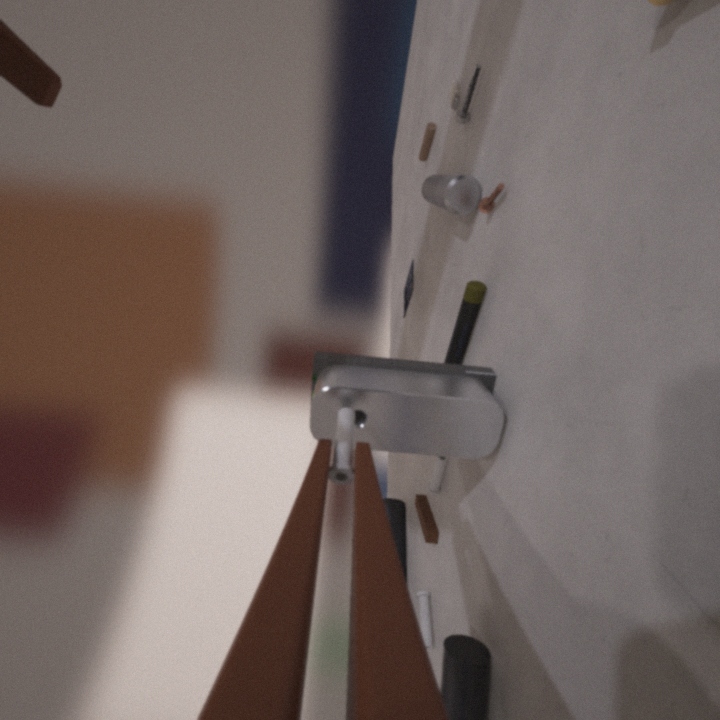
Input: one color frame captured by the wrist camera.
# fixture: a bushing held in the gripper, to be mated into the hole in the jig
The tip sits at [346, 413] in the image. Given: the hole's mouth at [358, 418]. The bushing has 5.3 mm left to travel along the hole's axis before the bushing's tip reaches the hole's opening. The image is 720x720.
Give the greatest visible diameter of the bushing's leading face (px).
17 px
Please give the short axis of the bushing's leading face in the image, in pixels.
12 px
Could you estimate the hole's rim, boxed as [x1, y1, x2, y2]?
[349, 411, 366, 426]
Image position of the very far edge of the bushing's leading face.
[346, 419]
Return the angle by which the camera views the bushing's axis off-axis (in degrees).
45°
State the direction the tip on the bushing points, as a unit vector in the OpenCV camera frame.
[0.03, -0.60, 0.80]
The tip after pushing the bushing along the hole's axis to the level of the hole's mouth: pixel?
[347, 406]
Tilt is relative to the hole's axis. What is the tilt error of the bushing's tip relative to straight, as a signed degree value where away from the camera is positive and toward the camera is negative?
-16°
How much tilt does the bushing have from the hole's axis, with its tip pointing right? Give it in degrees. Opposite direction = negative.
1
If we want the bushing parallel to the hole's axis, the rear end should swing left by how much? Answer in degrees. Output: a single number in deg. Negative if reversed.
-1
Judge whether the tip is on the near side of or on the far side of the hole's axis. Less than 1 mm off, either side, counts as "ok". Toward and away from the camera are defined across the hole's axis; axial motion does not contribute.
near side
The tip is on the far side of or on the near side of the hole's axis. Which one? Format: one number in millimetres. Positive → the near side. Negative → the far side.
5
